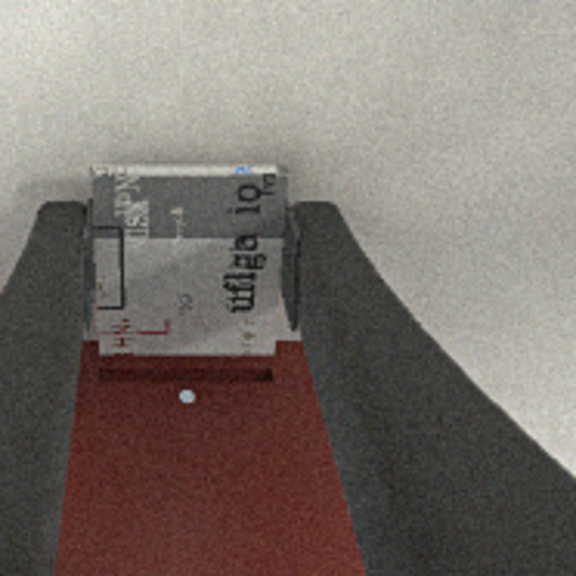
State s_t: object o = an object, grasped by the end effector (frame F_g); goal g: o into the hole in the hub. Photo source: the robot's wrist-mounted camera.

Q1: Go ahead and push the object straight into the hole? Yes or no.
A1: Yes. It's lined up and straight, so guide it straight in.

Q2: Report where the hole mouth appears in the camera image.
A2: [186, 375]

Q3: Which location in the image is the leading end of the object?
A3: [186, 349]

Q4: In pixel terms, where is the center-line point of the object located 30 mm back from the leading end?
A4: [189, 182]

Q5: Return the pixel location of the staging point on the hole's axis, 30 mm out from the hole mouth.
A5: [190, 214]

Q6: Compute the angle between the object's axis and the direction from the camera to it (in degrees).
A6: 43 degrees

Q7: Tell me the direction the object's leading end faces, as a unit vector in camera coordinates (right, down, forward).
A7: [0.01, 0.74, 0.67]

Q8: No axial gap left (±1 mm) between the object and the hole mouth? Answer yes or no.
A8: No

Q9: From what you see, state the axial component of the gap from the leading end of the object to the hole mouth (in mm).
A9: 5.1 mm

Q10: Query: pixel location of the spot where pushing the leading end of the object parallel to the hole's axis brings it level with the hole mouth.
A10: [186, 374]
